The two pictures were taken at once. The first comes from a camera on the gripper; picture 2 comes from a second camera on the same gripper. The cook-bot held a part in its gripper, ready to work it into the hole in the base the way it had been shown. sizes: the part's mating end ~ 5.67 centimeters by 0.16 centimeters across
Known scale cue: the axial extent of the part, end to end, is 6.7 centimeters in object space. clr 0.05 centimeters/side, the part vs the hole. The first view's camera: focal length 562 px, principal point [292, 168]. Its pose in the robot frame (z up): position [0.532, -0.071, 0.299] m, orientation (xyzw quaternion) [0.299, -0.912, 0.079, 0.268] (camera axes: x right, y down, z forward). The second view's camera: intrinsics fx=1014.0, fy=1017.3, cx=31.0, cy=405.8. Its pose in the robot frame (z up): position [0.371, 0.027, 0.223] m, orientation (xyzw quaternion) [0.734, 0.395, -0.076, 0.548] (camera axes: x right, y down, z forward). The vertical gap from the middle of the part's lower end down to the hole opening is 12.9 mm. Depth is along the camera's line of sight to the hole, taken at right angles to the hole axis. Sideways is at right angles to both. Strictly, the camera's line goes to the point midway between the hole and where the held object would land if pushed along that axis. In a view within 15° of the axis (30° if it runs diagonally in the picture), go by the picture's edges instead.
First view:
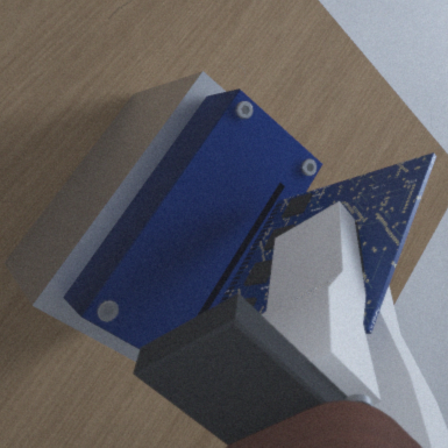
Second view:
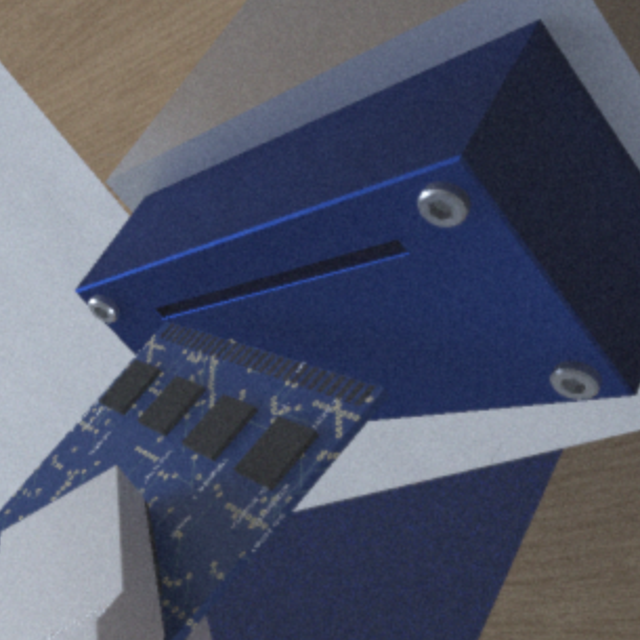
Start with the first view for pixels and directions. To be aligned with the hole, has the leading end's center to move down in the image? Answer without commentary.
No
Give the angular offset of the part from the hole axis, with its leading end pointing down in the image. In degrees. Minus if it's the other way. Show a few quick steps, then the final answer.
Leading end at [243, 264]
50 mm back along its center line: [354, 242]
If it were straight, that would be at [333, 295]
The difference has a component of 57.7 px up in the image
At about 3.85 px/mm, that's 57.7 / 3.85 = 15.0 mm
Its back end leans asin(15.0 / 50) = 17° that way, so its leading end points down in the image
=> 17
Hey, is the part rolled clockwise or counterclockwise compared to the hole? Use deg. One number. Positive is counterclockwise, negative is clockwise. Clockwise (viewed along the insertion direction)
-8
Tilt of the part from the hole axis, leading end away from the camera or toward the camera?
Toward
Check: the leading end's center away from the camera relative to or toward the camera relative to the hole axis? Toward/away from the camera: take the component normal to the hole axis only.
Toward
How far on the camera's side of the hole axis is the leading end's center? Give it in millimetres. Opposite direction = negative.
4.8
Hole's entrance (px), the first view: [241, 250]
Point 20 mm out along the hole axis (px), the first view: [269, 259]
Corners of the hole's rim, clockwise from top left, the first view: [280, 182], [284, 186], [199, 324], [193, 321]
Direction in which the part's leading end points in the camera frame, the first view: [-0.66, 0.24, 0.71]
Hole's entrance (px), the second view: [262, 285]
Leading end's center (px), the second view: [262, 351]
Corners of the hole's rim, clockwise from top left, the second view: [153, 309], [397, 240], [407, 253], [162, 318]
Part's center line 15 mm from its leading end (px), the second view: [201, 421]
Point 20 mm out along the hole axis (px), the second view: [205, 373]
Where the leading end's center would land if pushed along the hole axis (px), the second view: [297, 293]
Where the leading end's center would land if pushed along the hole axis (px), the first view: [226, 258]
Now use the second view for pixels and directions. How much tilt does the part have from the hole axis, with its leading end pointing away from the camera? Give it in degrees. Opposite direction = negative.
-16
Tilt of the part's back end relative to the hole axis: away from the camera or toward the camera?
Away
